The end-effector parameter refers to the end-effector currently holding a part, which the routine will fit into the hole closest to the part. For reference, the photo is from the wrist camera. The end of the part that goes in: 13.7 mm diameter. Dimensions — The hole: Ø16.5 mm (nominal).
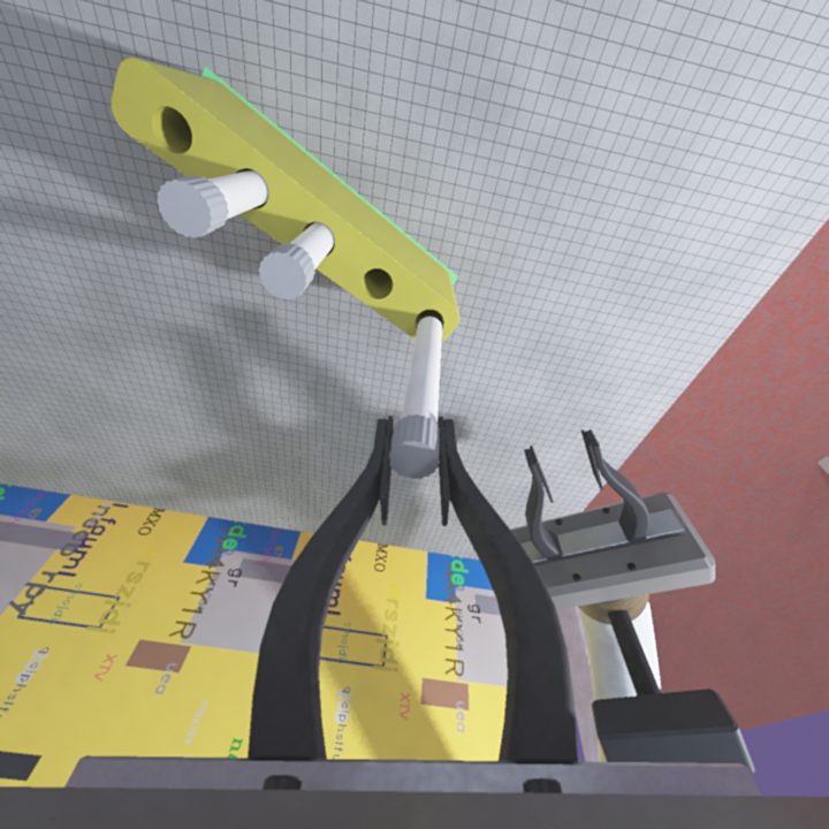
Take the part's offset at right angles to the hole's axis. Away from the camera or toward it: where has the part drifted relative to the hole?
Away from it
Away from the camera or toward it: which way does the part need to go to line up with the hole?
toward
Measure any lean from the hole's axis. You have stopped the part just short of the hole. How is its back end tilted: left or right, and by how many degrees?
Left, 4°
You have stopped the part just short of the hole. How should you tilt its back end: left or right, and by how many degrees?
Right, 4°
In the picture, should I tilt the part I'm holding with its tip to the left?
Yes
